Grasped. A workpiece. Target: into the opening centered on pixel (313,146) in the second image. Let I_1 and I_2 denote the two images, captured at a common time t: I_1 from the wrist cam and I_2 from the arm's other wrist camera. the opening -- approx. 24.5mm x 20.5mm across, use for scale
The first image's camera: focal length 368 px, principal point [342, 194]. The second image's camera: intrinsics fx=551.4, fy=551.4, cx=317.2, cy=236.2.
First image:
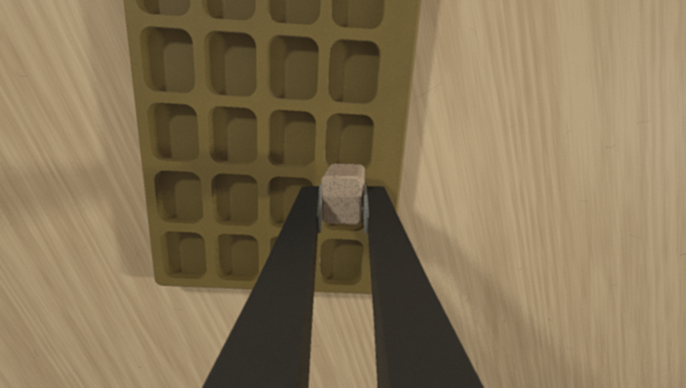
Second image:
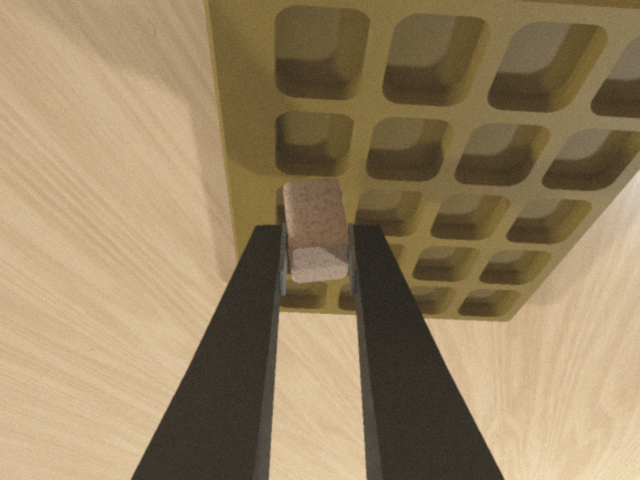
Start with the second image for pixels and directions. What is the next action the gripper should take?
Tilt the workpiece's tail end 7.8° left, pivoting on its leading end. Twist it 3.6° clockwise, as seen from its tail end. Move the workpiece 1.21 cm closer to the camera. Then push it straight in.
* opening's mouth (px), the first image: [345, 205]
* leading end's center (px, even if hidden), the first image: [347, 185]
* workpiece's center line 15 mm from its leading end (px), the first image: [342, 196]
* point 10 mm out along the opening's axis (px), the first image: [345, 213]
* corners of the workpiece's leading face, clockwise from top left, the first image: [331, 165], [363, 165], [362, 205], [331, 204]
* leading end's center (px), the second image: [311, 199]
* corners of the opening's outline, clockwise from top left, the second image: [274, 109], [358, 114], [348, 178], [275, 174]
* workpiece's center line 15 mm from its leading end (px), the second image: [317, 246]
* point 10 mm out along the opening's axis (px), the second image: [313, 176]
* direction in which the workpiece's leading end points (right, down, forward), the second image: [-0.12, -0.84, 0.54]
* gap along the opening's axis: 0.83 cm
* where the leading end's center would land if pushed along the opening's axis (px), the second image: [312, 175]
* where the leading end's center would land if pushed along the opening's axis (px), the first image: [346, 180]
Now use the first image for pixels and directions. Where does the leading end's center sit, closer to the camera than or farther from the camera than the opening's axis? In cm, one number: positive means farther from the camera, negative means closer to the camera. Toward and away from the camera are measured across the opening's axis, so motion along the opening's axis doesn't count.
-1.20
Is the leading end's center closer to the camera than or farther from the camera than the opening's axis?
closer
